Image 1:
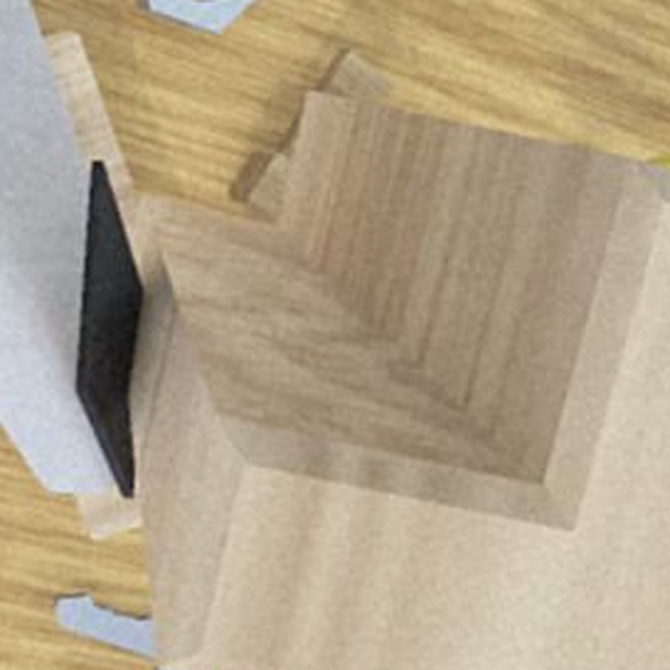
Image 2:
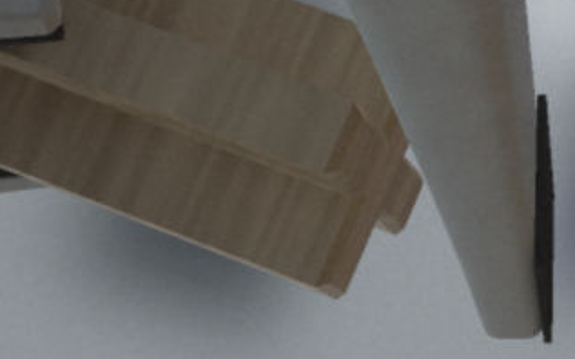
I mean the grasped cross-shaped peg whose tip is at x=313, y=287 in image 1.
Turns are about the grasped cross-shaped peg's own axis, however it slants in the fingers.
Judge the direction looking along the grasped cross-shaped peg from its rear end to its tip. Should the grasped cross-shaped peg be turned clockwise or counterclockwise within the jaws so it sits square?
Counterclockwise

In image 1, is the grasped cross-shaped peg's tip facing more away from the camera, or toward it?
Away

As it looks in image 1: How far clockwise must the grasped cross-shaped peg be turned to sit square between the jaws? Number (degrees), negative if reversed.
-14

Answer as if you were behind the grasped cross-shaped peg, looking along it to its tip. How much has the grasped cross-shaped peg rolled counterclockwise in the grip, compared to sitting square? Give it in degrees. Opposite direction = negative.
-14
